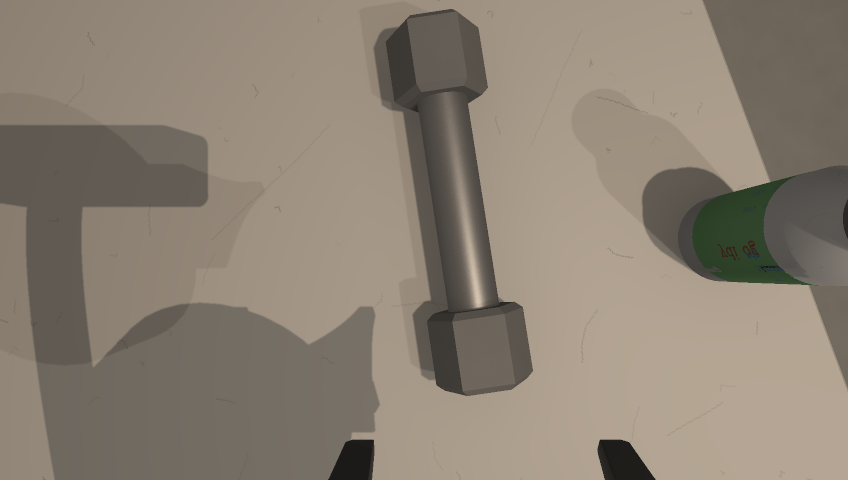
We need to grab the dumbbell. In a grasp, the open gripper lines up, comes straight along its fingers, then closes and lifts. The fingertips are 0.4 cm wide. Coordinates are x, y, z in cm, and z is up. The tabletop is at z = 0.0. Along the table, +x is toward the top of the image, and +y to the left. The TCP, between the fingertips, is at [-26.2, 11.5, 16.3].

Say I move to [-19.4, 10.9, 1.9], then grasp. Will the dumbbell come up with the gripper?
Yes.

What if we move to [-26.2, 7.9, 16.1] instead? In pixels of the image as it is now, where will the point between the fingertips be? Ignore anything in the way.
[665, 443]

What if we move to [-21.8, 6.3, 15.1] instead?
[711, 227]

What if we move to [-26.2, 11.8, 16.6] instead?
[473, 451]
